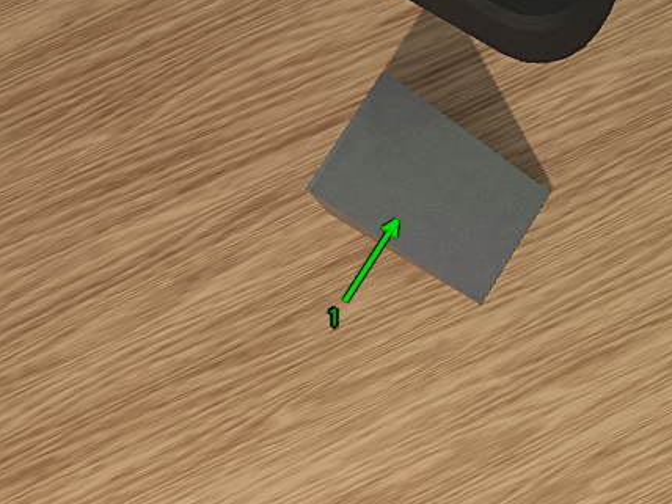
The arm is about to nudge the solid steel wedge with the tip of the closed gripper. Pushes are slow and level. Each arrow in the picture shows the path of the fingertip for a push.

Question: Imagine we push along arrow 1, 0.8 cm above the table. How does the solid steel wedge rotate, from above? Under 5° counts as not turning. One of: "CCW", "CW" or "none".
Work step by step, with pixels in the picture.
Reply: The push goes from (345, 300) to (396, 221).
In the picture, it goes mostly up.
The center of mass is at (412, 181). Projected to the push's height, it's at (415, 186).
The push's line passes through the center of mass.
Pushing up, through the center of mass, slides it with almost no turn.
Answer: none
